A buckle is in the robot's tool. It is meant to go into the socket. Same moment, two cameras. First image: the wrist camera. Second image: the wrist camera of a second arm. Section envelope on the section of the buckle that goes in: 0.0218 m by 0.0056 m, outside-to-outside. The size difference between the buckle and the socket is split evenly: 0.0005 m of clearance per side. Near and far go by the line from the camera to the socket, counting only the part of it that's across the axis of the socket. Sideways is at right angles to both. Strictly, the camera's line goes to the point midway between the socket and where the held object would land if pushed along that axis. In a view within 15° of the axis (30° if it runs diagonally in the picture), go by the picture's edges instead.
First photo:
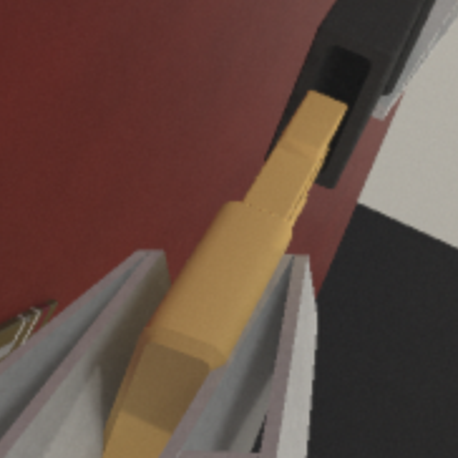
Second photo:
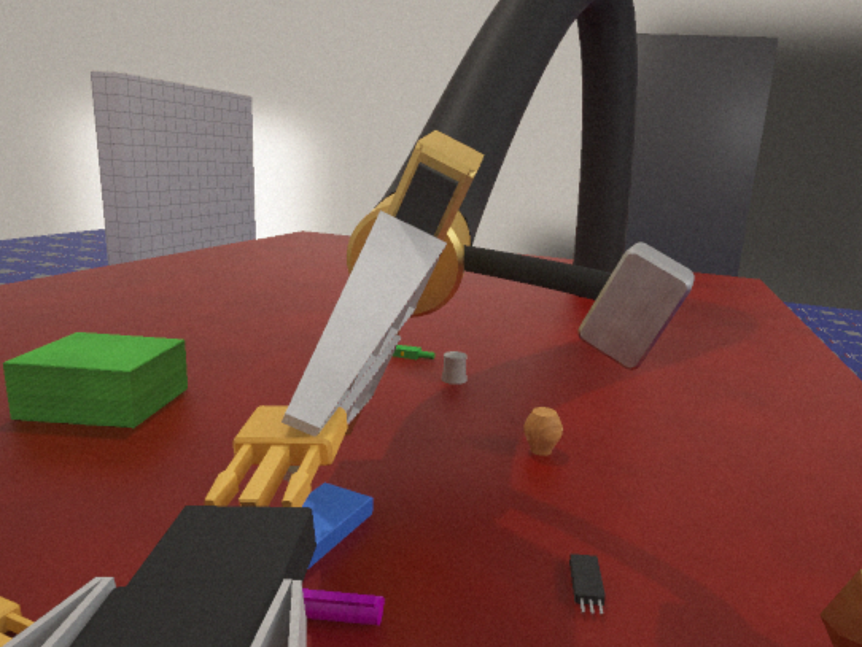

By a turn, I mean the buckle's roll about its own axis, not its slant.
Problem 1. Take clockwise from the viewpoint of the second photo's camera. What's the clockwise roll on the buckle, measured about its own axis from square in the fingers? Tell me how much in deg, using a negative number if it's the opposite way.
-26

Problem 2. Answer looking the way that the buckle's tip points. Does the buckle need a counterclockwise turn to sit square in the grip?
yes
